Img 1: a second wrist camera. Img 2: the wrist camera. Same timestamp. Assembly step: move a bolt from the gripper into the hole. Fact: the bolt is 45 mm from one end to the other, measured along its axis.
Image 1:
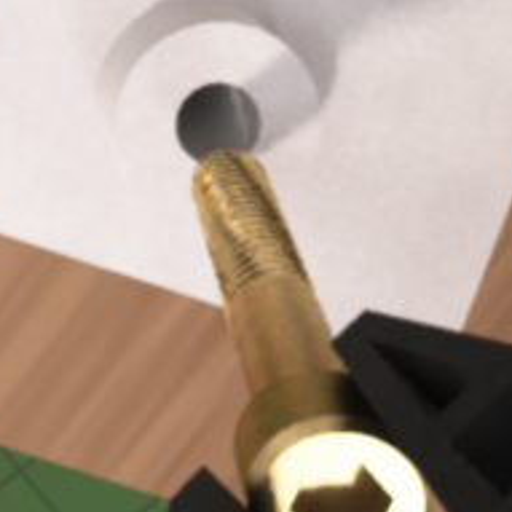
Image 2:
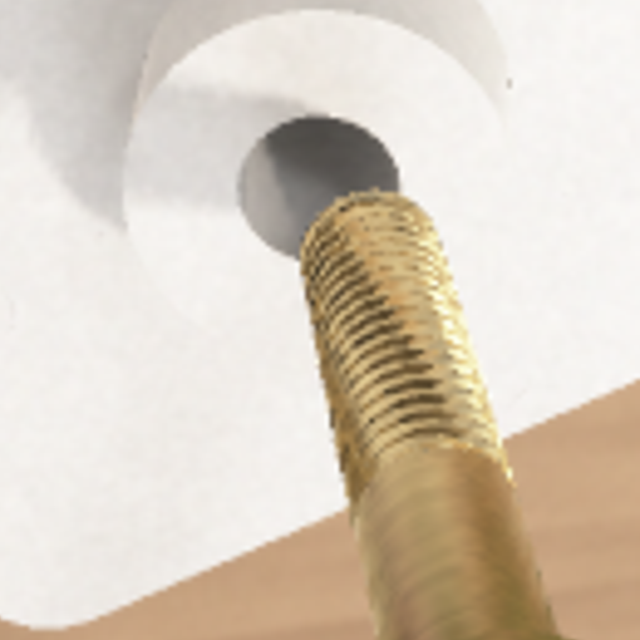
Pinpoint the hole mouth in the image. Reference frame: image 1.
[218, 124]

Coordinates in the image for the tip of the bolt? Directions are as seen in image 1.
[228, 183]

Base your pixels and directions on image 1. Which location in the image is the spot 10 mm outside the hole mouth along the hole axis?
[245, 157]

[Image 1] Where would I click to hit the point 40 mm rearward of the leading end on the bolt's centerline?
[322, 451]

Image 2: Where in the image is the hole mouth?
[319, 189]

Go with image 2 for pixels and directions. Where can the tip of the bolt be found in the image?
[369, 251]

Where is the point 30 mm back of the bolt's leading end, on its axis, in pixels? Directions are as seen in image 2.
[460, 611]

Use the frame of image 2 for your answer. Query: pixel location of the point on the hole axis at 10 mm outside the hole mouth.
[311, 285]

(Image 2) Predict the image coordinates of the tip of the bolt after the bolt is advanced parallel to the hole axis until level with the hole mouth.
[373, 168]

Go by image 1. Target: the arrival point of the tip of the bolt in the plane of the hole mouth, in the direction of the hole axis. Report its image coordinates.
[205, 152]

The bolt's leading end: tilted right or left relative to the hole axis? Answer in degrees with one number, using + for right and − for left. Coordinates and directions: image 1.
6

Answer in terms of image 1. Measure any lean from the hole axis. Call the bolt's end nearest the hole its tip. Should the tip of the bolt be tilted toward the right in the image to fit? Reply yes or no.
no

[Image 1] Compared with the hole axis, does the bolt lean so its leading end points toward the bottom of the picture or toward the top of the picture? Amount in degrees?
up, 6 degrees

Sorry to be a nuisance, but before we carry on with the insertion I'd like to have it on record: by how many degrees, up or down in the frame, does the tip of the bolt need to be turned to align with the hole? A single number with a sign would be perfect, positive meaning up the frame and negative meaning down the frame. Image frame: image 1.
-6°

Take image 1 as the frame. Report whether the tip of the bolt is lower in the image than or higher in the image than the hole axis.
lower

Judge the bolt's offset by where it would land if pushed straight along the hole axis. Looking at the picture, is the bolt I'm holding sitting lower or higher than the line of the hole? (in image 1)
lower

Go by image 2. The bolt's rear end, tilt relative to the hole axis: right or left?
right

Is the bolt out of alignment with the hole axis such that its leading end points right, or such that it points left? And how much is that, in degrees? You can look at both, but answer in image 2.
left, 9 degrees
